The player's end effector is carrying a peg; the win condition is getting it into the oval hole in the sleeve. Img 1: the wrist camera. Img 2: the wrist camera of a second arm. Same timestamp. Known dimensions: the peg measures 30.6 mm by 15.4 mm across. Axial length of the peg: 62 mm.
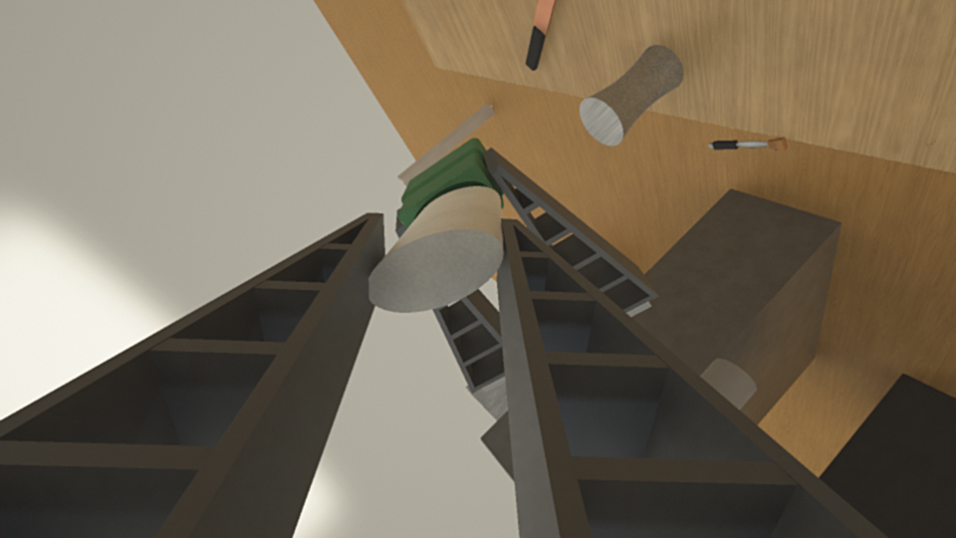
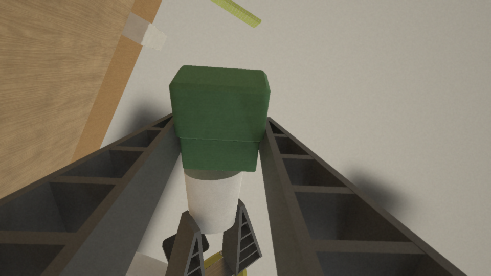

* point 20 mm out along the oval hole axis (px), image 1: (447, 232)
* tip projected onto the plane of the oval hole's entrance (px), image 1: (458, 207)
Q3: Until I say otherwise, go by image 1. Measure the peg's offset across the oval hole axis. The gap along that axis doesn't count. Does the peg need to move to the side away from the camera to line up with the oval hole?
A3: Yes
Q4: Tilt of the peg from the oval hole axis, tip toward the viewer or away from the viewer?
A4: away
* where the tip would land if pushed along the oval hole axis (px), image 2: (214, 157)
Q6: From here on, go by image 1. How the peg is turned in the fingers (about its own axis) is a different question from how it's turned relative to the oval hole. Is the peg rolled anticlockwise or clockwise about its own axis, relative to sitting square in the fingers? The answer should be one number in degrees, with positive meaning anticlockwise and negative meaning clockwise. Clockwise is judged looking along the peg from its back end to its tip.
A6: 25.3
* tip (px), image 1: (457, 213)
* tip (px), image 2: (214, 167)
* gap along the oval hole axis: 6.7 mm
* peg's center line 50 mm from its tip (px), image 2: (213, 214)
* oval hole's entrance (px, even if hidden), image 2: (221, 157)
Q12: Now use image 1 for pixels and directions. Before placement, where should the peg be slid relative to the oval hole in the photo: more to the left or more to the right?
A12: It should be slid more to the left.
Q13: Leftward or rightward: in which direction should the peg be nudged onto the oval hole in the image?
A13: Leftward
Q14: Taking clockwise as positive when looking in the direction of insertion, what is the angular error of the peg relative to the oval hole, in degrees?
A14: 10.9°
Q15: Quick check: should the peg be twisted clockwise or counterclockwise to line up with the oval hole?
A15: counterclockwise
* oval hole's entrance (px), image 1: (450, 211)
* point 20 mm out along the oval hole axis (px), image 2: (220, 185)
